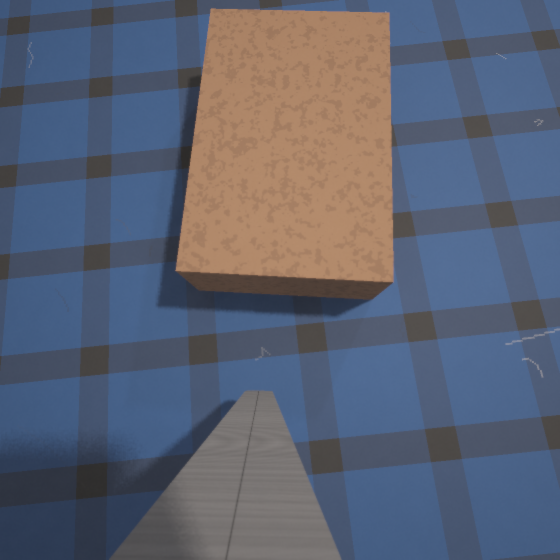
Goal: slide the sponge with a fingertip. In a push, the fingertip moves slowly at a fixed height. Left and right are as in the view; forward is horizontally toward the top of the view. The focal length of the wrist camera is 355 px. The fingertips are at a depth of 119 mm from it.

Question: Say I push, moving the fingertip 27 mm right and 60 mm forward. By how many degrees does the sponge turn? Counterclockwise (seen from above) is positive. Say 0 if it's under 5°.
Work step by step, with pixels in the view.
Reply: The push goes from (259, 397) to (334, 229).
In the view, it goes mostly up.
The center of mass is at (291, 154).
The push's line passes right of the center of mass.
Pushing up, right of the center of mass, turns it counterclockwise.
Answer: 11

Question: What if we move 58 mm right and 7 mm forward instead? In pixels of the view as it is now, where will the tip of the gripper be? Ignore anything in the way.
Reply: (432, 374)

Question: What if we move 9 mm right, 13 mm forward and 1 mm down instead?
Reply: (287, 358)
